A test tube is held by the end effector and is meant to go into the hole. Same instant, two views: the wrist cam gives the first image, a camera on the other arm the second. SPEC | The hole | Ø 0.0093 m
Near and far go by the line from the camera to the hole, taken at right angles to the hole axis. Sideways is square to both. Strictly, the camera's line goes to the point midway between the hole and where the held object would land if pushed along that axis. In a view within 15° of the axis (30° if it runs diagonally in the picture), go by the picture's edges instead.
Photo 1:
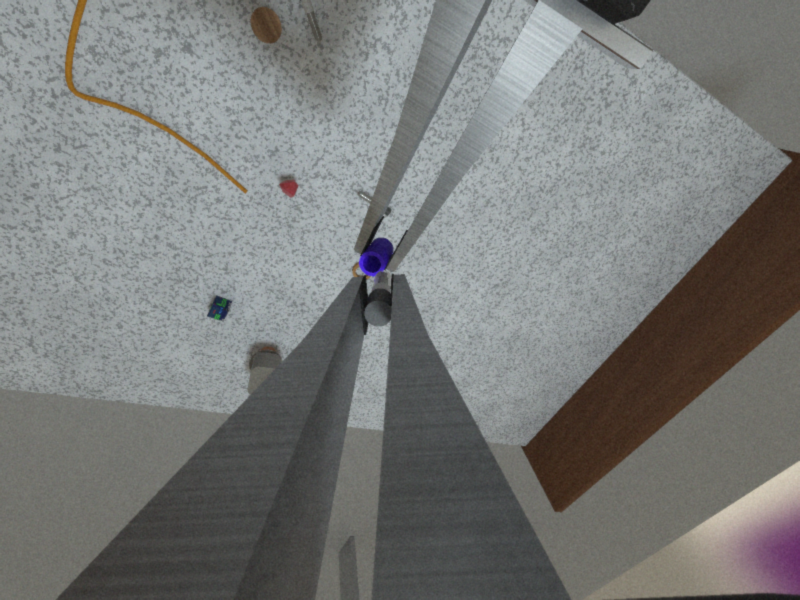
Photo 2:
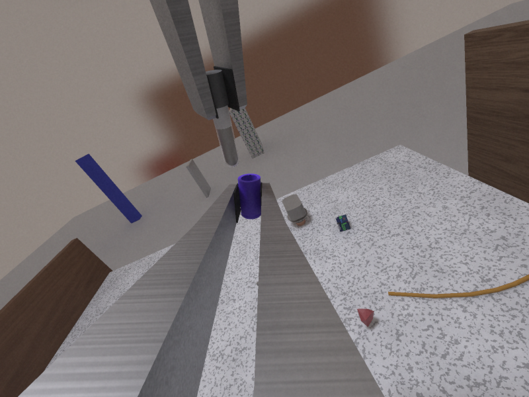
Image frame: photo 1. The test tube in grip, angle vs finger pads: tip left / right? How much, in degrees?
0.0 degrees
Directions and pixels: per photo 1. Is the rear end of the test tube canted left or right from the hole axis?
right
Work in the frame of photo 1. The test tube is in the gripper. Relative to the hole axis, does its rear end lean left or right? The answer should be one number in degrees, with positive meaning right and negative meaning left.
5.0
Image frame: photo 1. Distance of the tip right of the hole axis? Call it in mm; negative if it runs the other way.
8
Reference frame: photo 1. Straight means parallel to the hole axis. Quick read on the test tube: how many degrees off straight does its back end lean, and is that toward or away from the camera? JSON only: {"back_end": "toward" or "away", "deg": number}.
{"back_end": "toward", "deg": 11.2}
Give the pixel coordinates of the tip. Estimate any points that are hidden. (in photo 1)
(383, 276)
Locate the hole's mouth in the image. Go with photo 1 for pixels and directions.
(371, 264)
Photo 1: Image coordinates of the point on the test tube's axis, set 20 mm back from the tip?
(381, 289)
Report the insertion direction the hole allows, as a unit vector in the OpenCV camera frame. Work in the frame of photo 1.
[0.17, -0.45, 0.88]
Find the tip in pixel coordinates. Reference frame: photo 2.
(233, 166)
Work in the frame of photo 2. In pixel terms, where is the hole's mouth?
(249, 177)
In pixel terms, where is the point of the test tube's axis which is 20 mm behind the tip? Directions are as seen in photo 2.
(225, 131)
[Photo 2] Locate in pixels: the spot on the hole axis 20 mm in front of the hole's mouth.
(246, 143)
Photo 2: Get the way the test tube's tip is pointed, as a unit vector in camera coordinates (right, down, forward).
[0.13, 0.78, 0.61]
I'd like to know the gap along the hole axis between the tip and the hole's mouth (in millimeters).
8
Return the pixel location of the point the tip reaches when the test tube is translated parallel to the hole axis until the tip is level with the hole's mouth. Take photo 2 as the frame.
(234, 179)
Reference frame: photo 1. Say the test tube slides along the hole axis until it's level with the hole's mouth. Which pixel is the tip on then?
(387, 270)
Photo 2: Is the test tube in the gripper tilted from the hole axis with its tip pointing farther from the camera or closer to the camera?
farther
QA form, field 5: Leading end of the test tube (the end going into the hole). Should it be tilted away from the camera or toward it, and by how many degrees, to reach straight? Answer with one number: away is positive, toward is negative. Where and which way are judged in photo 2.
-10.4°
